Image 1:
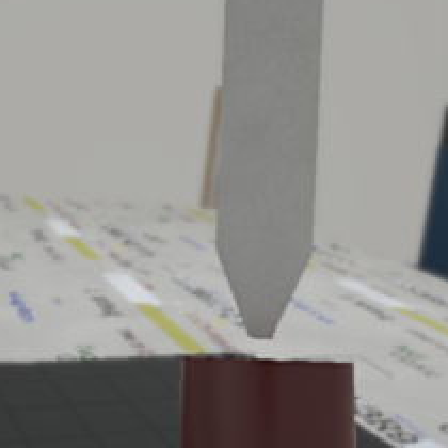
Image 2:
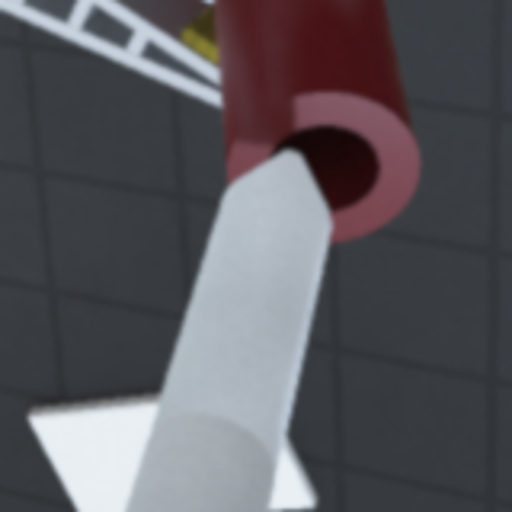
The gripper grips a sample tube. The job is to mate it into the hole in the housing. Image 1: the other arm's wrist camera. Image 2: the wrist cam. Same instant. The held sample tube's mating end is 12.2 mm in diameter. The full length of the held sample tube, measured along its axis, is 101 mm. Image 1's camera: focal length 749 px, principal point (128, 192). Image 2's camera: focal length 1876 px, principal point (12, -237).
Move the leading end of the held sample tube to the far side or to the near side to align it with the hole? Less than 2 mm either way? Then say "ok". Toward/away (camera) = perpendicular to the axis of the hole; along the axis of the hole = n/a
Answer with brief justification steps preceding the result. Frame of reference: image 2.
Image 2: tip at (290, 162), hole at (323, 169)
Image 1: tip at (259, 336), hole at (265, 359)
Let g be the gap along the axis, d the offset away from image 2's camera, and s the offset to the right in image 2
s ≈ -3.7 mm
In image 2 it looks -1.3 mm out along the axis: 0.65 g + 0.76 d + 0.01 s = -1.3
In image 1 it looks 2.8 mm out along the axis: 1.0 g = 2.8
Solving: g = 2.8 mm, d = -4.1 mm
Final answer: far side
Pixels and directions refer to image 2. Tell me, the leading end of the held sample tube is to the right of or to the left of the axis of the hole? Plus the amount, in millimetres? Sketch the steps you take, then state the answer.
Tip at (290, 162), hole at (323, 169)
Gap along the axis ≈ 2.8 mm
Pushed straight in, it lands at (288, 146)
Its miss has a component of 31.3 px left
Scale that way ≈ 8.58 px/mm
Offset = 31.3 / 8.58 = 3.6 mm
Final answer: left, 3.6 mm
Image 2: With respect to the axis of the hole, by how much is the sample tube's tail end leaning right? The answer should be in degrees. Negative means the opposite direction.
-13
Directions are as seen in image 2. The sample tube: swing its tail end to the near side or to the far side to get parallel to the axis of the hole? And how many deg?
far side, 7°
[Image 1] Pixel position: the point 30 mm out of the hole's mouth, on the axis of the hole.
(264, 142)
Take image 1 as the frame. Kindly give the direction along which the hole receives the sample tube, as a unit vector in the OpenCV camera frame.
[-0.03, 0.98, -0.21]
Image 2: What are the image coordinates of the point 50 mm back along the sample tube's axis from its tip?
(209, 466)
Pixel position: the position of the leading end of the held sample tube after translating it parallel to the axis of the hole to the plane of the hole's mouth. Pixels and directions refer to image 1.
(260, 359)
